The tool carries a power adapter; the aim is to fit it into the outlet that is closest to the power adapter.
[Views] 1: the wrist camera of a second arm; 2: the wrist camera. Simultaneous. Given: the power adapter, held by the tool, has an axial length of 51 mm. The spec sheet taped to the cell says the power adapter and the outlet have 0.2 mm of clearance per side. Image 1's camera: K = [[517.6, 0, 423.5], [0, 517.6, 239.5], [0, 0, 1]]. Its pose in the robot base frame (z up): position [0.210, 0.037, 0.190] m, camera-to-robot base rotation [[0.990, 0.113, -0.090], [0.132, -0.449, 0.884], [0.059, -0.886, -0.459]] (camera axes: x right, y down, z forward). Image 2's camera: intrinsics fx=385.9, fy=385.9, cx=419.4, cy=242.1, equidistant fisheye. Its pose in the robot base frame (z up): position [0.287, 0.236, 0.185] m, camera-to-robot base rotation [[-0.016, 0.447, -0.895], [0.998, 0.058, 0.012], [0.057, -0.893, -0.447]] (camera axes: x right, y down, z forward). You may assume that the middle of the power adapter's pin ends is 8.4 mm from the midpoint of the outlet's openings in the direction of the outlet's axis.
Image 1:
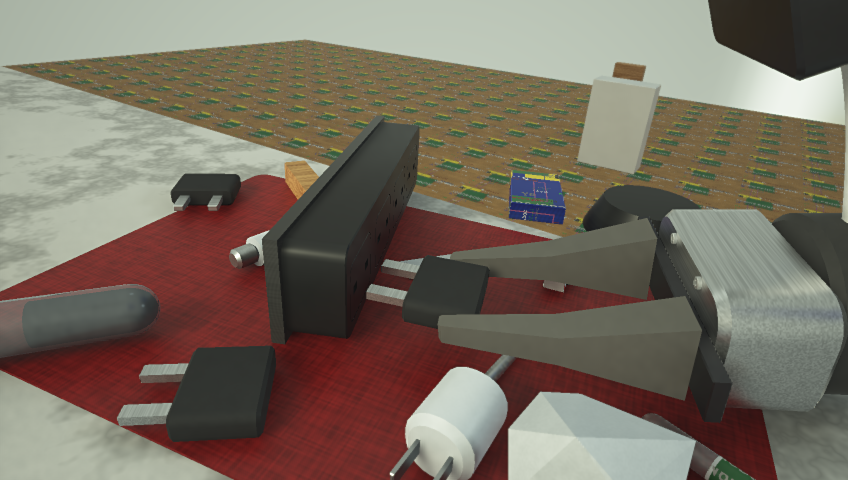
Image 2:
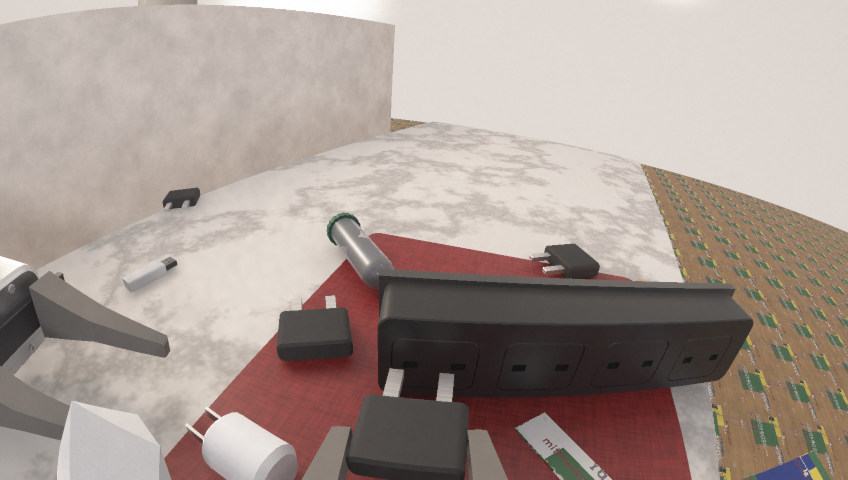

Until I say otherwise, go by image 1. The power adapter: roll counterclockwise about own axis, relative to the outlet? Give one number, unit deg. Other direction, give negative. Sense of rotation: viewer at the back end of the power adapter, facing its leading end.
3.5
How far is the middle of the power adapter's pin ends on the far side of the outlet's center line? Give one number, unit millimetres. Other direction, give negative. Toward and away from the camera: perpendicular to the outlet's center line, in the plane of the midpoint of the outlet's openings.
-6.5
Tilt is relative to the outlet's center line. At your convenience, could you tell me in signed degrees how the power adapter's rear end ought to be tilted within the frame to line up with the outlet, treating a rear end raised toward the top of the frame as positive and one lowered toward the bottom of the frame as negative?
+4.5°
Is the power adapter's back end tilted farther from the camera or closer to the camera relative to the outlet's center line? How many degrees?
Closer, 4.2°
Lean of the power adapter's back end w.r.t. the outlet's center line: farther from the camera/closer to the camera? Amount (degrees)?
Closer, 4.2°
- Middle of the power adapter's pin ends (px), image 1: [375, 277]
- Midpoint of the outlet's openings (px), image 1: [361, 275]
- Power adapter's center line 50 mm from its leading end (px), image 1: [479, 299]
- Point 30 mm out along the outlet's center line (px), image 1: [422, 282]
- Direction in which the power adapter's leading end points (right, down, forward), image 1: [-0.97, -0.18, 0.17]
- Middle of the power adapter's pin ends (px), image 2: [421, 373]
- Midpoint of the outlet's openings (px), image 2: [434, 366]
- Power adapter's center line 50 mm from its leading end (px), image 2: [404, 472]
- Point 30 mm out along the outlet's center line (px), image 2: [434, 416]
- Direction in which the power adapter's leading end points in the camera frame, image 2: [0.13, -0.46, 0.88]
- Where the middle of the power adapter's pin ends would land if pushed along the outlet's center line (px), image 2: [422, 360]
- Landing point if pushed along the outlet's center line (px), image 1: [358, 275]
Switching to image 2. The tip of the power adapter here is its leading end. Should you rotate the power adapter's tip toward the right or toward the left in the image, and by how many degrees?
Toward the left, 6.0°
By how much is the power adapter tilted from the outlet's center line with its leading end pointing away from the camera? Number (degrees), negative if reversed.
-1.1
